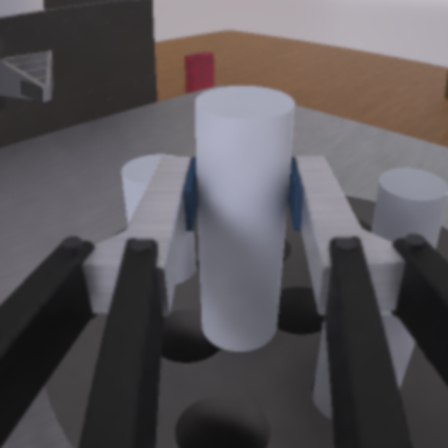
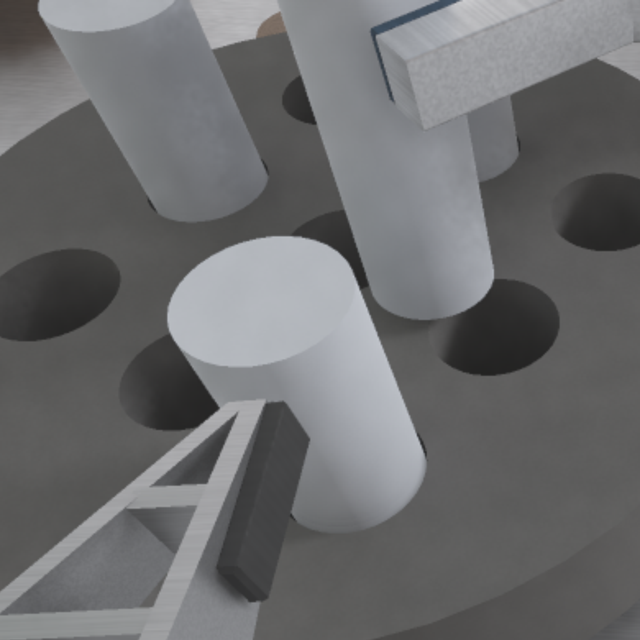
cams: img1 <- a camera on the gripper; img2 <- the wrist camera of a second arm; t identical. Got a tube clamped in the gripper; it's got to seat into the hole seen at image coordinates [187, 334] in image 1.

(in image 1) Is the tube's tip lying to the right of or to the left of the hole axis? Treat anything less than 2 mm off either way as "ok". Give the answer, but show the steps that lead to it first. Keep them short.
Bottom at (239, 325), hole at (187, 334)
Gap along the axis ≈ 1.7 mm
Pushed straight in, it lands at (239, 328)
Its miss has a component of 52.0 px to the right
Scale that way ≈ 2.7 px/mm
Offset = 52.0 / 2.7 = 19.3 mm
Answer: right
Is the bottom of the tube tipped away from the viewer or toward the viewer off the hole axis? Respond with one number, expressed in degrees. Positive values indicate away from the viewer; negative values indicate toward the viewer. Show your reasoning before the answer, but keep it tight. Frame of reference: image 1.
If it were straight, the tube would be seen about 46° from end-on
It's seen about 43° from end-on
Its tail end leans 46 - 43 = 3° toward the viewer, so its bottom points away from the viewer
Answer: 3
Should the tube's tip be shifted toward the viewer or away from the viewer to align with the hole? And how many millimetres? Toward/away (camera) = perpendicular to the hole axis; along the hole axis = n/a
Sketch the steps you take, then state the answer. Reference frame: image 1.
Image 1: bottom at (239, 325), hole at (187, 334)
Image 2: bottom at (433, 280), hole at (494, 325)
Let g be the gap along the axis, d the offset away from image 1's camera, and s the offset to the right in image 1
s ≈ 19.2 mm
In image 1 it looks 1.6 mm out along the axis: 0.71 g + 0.71 d - 0.05 s = 1.6
In image 2 it looks 12.7 mm out along the axis: 0.69 g - 0.35 d + 0.63 s = 12.7
Solving: g = 1.8 mm, d = 1.8 mm
Answer: 1.8 mm toward
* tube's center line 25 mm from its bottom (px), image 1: (240, 275)
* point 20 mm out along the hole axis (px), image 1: (183, 294)
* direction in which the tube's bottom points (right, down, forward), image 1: [-0.02, 0.91, 0.41]
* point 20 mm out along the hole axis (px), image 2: (479, 258)
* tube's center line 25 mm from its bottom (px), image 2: (410, 189)
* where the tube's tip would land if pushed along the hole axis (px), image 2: (435, 285)
